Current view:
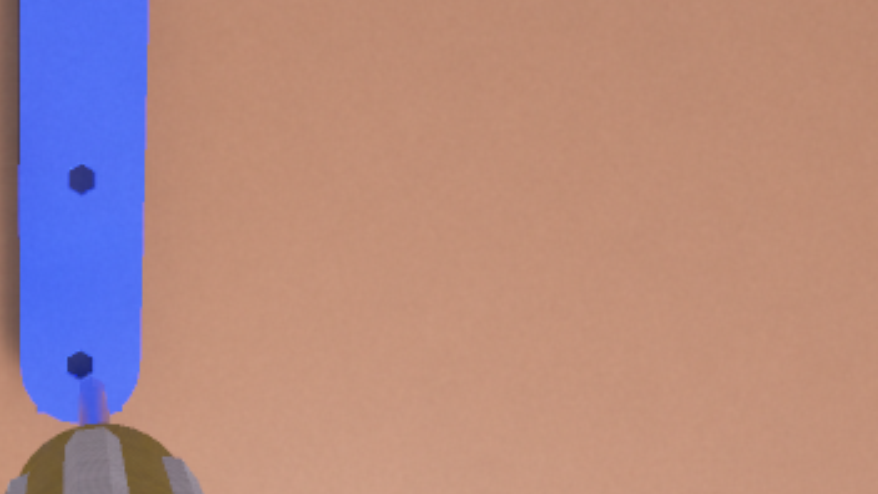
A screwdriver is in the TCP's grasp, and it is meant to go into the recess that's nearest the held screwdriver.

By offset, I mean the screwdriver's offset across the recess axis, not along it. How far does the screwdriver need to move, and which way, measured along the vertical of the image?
1 mm toward the bottom

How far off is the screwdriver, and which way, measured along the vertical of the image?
1 mm toward the top

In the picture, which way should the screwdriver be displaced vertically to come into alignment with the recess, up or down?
Down

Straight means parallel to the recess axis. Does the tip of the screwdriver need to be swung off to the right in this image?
No.

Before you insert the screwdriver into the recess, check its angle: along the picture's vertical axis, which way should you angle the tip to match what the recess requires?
Up
